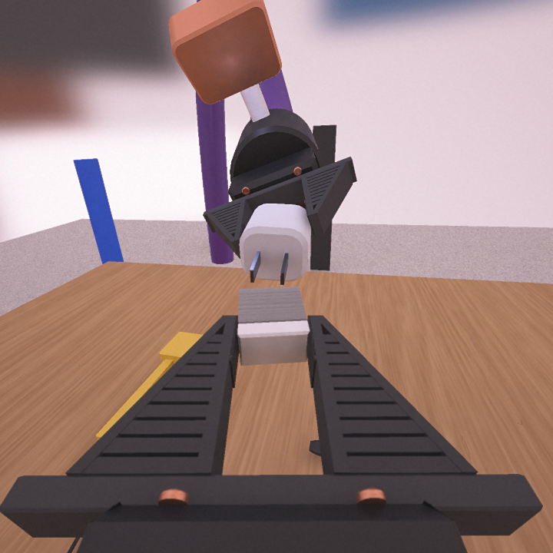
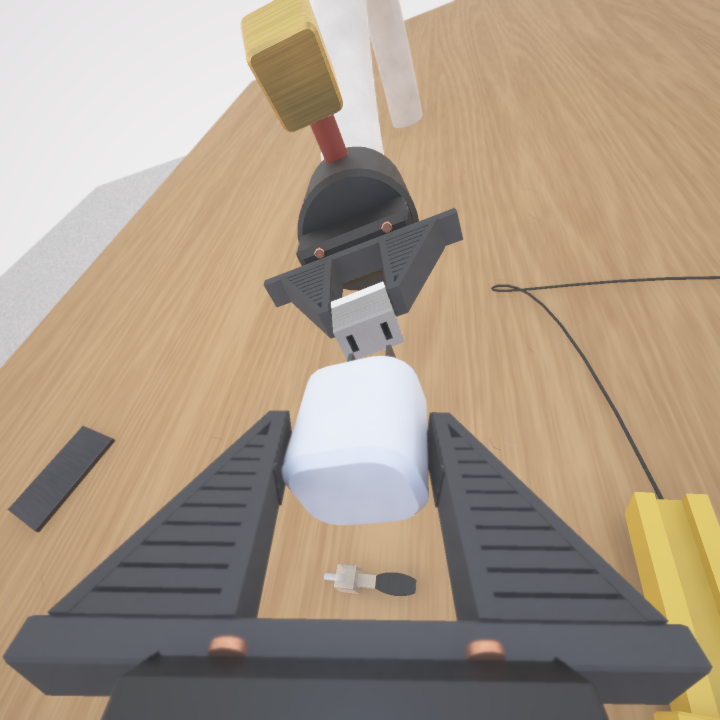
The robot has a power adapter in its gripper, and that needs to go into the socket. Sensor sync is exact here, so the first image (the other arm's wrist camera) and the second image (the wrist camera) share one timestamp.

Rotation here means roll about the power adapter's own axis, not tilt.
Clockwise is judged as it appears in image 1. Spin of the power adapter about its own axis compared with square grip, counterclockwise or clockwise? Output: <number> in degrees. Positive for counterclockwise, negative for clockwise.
-21

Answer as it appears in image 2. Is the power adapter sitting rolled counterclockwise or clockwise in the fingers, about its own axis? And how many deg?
counterclockwise, 21°

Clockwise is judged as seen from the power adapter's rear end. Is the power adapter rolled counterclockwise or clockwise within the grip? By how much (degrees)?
counterclockwise, 21°
